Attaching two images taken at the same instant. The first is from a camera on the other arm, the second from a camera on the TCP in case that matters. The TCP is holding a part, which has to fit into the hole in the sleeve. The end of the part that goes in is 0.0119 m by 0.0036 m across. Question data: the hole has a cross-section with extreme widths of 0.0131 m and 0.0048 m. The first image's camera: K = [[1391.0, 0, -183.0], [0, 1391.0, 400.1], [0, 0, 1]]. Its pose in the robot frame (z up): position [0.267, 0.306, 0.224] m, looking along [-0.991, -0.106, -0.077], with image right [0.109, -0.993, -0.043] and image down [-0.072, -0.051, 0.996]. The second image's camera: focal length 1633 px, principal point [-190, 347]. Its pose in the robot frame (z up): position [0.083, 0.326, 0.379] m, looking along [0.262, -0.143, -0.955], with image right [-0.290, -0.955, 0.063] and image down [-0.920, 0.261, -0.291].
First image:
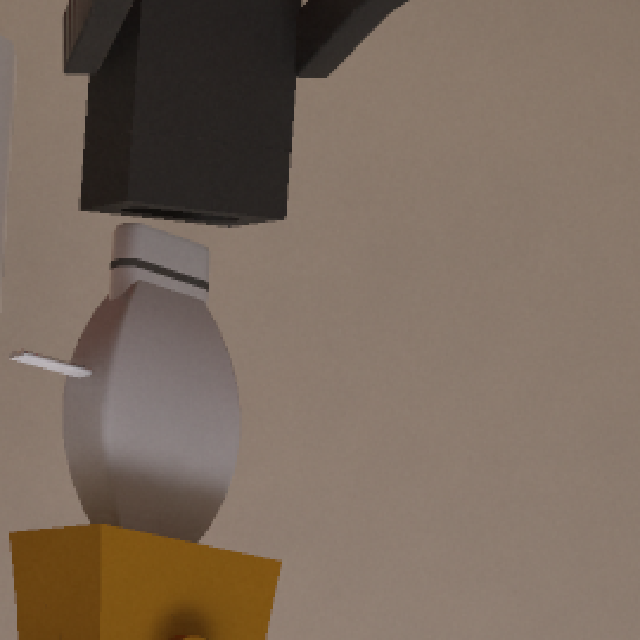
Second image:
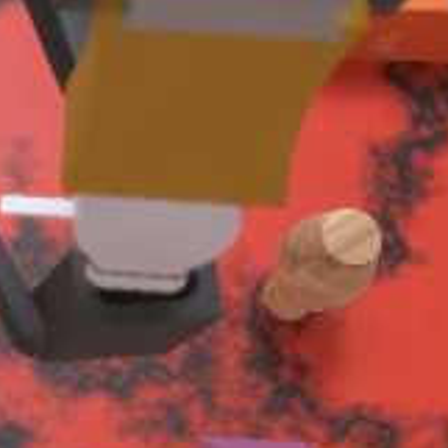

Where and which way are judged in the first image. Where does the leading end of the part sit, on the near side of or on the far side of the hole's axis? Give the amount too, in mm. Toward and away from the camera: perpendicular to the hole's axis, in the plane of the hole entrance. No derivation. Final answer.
1.4 mm to the near side
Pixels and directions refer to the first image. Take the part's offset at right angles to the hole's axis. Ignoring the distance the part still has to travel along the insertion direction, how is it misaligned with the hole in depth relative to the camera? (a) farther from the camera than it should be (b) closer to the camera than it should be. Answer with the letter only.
b
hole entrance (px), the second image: [147, 283]
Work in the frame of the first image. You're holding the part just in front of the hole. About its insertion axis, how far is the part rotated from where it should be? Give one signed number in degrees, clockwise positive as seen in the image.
+11°
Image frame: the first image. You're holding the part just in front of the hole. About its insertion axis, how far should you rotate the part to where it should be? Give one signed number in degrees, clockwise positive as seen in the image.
-11°
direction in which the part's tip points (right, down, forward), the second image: [0.05, 0.39, 0.92]
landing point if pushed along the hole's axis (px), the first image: [164, 212]
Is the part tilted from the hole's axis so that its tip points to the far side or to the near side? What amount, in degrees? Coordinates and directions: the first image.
14° to the far side
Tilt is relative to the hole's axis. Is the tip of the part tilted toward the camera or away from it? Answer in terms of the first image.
away
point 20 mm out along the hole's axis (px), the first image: [166, 409]
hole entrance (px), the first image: [181, 214]
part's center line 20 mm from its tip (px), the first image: [151, 430]
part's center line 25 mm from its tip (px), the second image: [165, 176]
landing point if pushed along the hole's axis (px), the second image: [129, 282]
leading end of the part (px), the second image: [135, 277]
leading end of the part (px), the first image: [162, 238]
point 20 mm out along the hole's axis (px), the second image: [197, 242]
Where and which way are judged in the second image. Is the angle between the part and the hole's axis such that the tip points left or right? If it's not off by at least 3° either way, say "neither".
right
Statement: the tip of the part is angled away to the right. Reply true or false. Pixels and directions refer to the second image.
true
